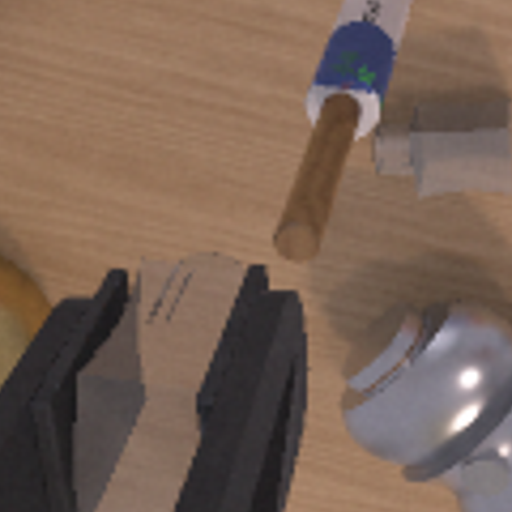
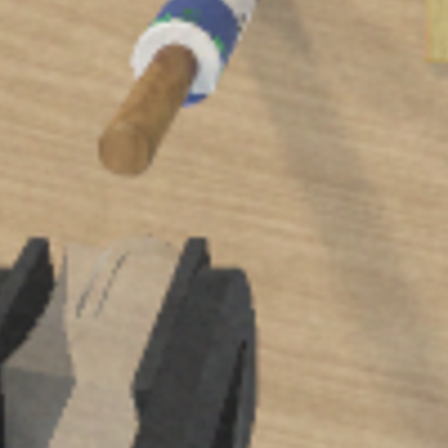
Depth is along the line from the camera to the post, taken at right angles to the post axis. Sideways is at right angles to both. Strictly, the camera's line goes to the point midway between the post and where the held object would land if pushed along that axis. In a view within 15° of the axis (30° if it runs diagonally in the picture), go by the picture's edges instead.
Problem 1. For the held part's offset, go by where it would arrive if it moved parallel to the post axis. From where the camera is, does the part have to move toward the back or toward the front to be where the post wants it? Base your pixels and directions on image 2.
front
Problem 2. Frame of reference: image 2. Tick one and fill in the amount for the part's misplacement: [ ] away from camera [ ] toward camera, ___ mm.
Away from camera, 4.2 mm
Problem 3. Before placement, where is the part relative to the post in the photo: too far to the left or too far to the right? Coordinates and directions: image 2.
It's too far to the right.
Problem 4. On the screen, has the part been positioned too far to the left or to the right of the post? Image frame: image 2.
It has been positioned too far to the right.
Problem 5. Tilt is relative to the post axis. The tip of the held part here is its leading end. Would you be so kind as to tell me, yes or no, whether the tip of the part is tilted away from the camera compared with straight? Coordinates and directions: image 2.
No
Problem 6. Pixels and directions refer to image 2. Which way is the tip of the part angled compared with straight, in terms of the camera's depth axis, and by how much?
Toward the camera, 7.8°
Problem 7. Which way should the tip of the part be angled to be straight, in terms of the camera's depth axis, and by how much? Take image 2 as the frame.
Away from the camera, 7.8°
